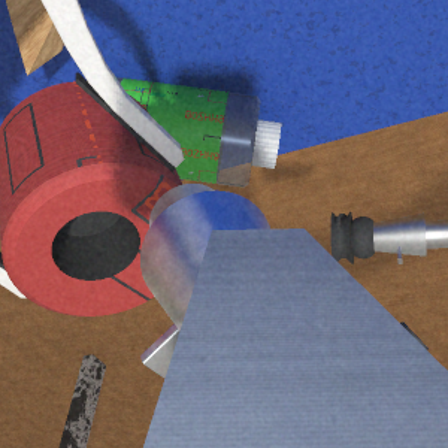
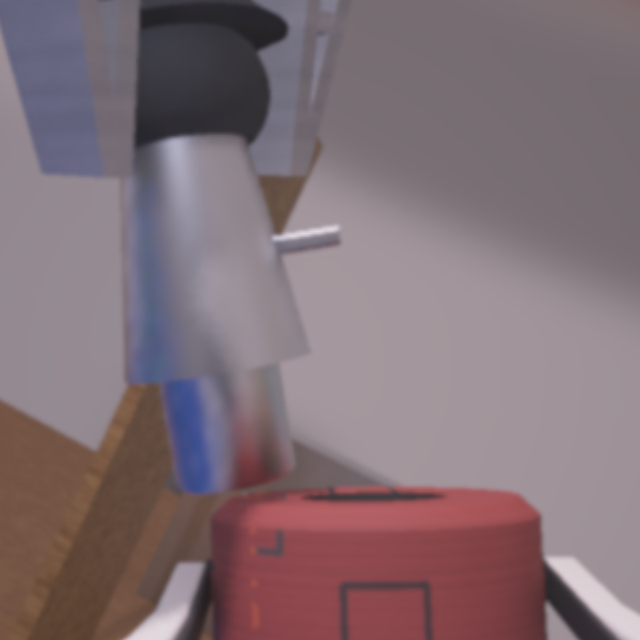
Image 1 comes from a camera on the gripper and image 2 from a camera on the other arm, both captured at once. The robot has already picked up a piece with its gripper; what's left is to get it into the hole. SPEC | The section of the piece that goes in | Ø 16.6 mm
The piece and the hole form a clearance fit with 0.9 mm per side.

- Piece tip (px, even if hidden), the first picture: (188, 219)
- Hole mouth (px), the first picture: (96, 247)
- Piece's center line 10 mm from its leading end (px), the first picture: (200, 241)
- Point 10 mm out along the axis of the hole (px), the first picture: (105, 279)
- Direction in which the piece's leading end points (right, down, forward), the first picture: [-0.26, -0.47, 0.84]
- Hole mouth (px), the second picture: (372, 496)
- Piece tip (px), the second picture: (236, 477)
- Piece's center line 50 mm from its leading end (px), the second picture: (176, 110)
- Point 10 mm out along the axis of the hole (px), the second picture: (369, 417)
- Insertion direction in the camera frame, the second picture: [0.02, 1.00, -0.09]
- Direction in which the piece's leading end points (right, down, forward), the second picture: [0.16, 0.98, 0.07]
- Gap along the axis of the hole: 2.4 mm
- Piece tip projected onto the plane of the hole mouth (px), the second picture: (236, 494)
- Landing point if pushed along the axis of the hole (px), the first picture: (185, 212)
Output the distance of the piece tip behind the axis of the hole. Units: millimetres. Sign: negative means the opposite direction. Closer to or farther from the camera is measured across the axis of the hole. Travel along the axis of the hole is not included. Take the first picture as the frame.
-1.2
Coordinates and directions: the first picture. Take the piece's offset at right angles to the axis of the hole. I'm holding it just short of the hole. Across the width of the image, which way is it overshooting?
To the right.
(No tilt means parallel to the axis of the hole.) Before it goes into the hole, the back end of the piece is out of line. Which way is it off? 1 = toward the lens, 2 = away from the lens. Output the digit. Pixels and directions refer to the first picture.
1
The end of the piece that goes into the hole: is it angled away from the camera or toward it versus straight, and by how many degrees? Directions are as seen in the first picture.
Away from the camera, 12.2°
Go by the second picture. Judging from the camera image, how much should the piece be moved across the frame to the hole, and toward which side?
17.7 mm toward the right
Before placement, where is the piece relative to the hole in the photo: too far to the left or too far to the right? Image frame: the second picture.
It's too far to the left.
